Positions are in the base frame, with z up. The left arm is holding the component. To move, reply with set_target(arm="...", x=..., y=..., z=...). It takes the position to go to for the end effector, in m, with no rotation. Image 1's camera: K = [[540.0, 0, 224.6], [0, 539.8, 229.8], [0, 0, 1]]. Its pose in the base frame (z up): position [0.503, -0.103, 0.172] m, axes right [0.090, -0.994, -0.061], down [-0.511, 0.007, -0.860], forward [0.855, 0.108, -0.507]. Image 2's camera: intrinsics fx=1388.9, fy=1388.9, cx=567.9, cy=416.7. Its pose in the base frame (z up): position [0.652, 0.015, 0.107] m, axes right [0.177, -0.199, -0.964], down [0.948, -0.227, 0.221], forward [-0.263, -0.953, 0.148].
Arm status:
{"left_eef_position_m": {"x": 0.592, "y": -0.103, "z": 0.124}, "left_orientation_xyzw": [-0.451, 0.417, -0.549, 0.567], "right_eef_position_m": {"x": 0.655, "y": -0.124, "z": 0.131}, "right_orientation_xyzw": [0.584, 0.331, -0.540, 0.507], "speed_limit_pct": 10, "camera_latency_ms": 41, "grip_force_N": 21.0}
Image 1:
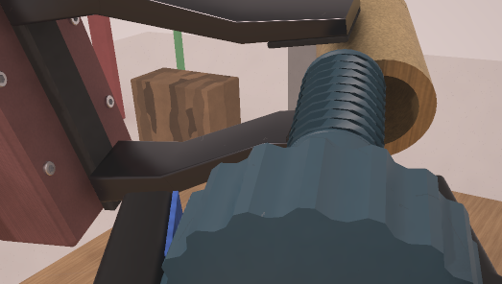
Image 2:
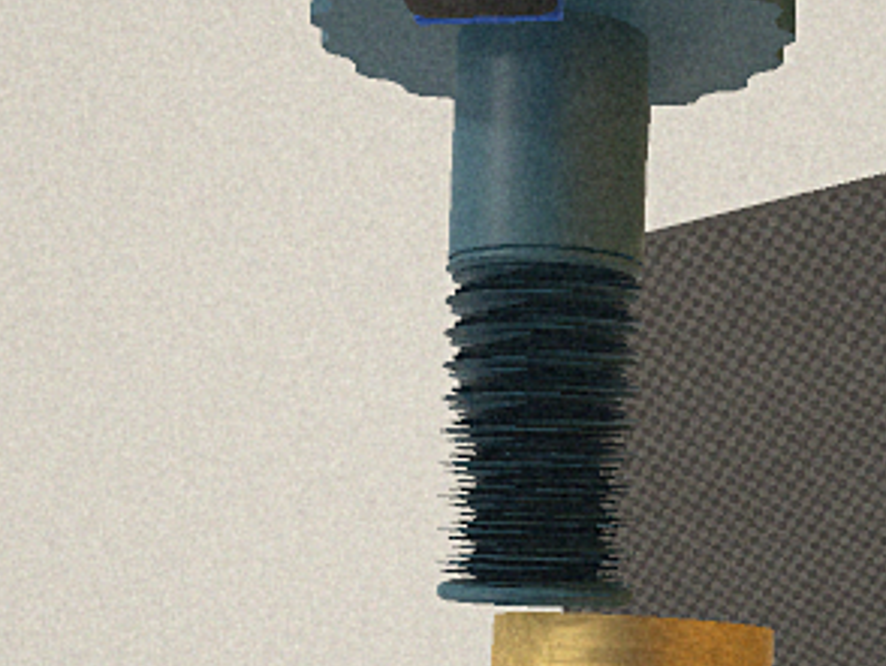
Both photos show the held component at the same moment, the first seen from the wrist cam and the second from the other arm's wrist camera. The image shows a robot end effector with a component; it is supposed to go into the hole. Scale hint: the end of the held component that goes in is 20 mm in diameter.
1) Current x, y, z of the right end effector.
{"x": 0.655, "y": -0.124, "z": 0.131}
